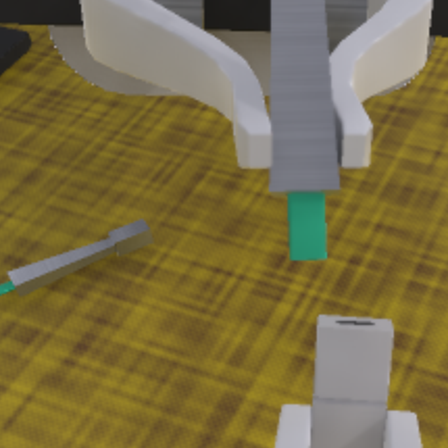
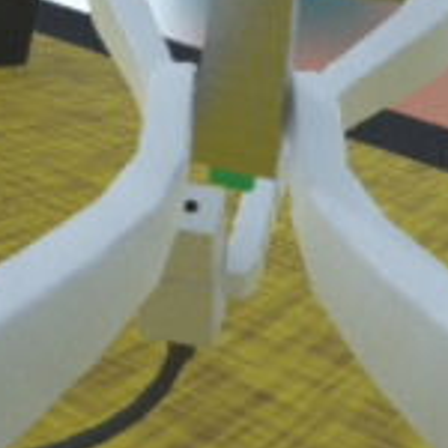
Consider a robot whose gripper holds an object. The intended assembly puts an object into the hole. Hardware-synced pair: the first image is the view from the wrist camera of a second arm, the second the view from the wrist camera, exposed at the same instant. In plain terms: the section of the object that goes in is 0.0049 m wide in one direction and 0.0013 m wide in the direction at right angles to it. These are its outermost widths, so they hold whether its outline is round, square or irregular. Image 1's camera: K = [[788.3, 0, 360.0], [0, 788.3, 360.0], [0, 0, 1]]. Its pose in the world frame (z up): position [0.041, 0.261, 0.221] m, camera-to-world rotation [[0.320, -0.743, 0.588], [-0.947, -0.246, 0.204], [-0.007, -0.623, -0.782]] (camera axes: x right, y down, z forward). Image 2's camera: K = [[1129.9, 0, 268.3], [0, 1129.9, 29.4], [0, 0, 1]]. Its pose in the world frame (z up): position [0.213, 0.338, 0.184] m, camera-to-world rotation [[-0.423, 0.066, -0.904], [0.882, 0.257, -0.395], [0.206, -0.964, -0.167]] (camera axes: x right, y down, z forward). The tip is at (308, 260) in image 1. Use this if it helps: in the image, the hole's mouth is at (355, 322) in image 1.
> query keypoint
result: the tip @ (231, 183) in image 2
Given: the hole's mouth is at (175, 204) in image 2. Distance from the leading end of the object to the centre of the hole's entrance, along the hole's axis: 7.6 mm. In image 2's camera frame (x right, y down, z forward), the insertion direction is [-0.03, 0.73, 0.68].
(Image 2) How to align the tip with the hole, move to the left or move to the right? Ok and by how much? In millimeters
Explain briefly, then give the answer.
Tip at (231, 183), hole at (175, 204)
Gap along the axis ≈ 7.6 mm
Pushed straight in, it lands at (231, 227)
Its miss has a component of 55.2 px to the right
Scale that way ≈ 9.14 px/mm
Offset = 55.2 / 9.14 = 6.0 mm
=> left, 6.0 mm
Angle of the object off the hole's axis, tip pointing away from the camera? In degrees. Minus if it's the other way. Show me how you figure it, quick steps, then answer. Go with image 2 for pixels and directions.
If it were straight, the object would be seen about 39° from end-on
It's seen about 27° from end-on
Its back end leans 39 - 27 = 12° nearer to the camera, so its tip points further from the camera
=> 12
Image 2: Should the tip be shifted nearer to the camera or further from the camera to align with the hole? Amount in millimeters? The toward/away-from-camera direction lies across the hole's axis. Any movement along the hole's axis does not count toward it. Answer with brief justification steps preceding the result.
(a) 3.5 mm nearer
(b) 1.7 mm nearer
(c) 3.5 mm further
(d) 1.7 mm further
Image 2: tip at (231, 183), hole at (175, 204)
Image 1: tip at (308, 260), hole at (355, 322)
Let g be the gap along the axis, d the offset away from image 2's camera, and s the offset to the right in image 2
s ≈ 6.0 mm
In image 2 it looks 1.8 mm out along the axis: 0.62 g + 0.79 d - 0.03 s = 1.8
In image 1 it looks 7.8 mm out along the axis: 0.97 g - 0.24 d - 0.07 s = 7.8
Solving: g = 7.6 mm, d = -3.5 mm
=> c
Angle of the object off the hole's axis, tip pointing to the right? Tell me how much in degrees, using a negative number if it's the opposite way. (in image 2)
-3
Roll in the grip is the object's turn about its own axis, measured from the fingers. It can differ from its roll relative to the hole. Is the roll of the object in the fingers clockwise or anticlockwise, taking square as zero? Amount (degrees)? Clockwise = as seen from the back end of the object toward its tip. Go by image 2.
clockwise, 10°
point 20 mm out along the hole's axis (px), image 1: (366, 168)
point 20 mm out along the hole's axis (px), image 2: (169, 77)
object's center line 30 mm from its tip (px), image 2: (252, 19)
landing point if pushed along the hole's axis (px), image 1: (305, 316)
